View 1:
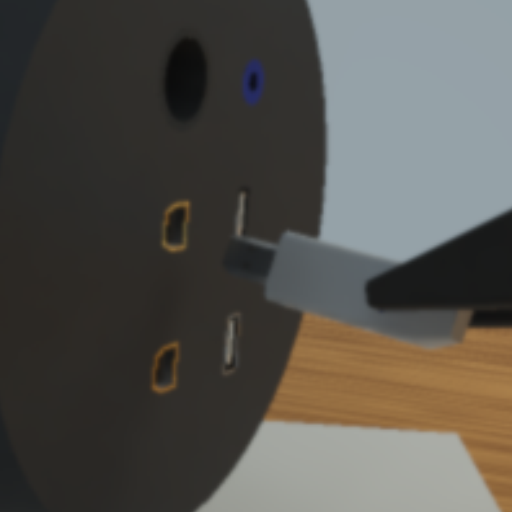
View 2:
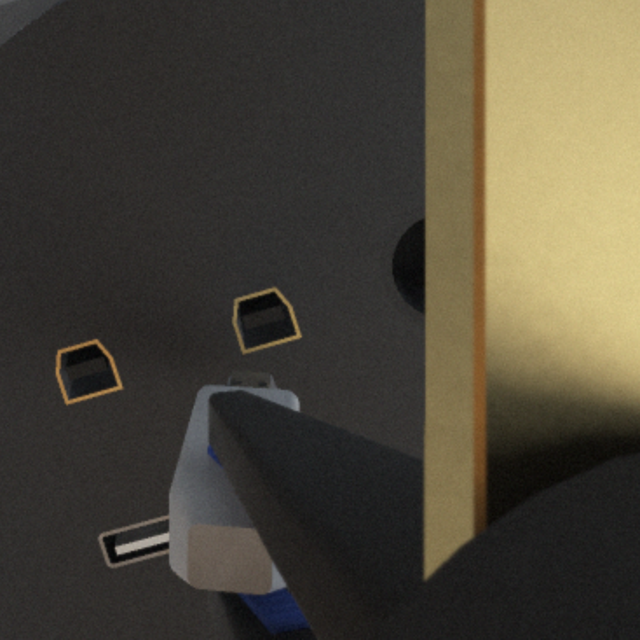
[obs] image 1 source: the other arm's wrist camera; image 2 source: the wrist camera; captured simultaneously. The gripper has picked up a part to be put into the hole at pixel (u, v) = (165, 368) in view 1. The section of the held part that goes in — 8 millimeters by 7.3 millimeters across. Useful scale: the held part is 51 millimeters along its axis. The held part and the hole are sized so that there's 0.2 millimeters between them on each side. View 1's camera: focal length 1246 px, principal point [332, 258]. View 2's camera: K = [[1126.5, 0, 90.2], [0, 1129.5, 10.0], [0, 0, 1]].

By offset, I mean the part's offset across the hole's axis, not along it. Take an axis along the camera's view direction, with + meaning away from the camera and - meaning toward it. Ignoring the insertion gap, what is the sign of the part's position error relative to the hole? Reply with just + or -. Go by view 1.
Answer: +
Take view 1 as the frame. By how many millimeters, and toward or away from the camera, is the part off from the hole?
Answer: 0.7 mm away from the camera.
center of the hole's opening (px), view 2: [85, 370]
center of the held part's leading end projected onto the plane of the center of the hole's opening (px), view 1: [190, 247]
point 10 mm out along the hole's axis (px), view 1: [208, 377]
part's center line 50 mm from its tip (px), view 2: [230, 554]
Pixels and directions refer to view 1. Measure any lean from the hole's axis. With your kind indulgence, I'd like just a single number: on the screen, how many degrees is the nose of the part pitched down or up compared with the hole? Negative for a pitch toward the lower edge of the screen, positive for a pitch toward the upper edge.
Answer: +6°
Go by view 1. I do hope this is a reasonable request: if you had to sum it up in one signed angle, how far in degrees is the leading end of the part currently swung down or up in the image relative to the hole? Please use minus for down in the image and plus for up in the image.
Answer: +6°
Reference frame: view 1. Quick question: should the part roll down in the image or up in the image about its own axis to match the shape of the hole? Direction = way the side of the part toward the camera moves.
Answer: down
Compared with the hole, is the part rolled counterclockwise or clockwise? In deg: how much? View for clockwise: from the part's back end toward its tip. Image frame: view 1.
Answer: clockwise, 18°
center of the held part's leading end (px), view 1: [234, 254]
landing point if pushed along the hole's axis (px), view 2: [247, 368]
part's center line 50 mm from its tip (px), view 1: [457, 317]
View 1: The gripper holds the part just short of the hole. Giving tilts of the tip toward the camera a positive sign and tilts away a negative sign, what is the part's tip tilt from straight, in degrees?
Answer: -6°
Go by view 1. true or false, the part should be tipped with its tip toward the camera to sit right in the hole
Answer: true
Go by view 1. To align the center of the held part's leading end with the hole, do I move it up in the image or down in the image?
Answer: down
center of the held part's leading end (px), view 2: [251, 396]
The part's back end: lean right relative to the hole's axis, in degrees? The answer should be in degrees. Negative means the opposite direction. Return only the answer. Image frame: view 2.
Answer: -6
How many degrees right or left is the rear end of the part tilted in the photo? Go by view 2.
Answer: 6° left.
